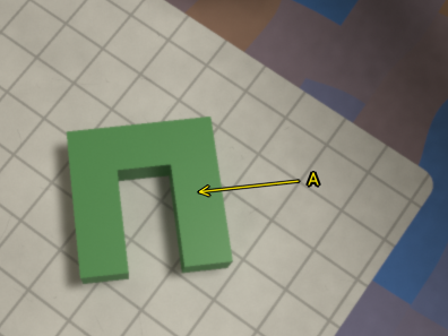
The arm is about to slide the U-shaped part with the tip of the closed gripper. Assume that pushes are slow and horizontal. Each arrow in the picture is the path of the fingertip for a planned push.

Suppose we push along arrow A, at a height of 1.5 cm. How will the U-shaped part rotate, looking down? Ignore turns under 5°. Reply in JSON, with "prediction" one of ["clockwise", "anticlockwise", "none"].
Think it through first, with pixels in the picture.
The push goes from (298, 181) to (199, 191).
In the picture, it goes mostly left.
The center of mass is at (146, 192).
The push's line passes through the center of mass.
Pushing left, through the center of mass, slides it with almost no turn.
Answer: {"prediction": "none"}
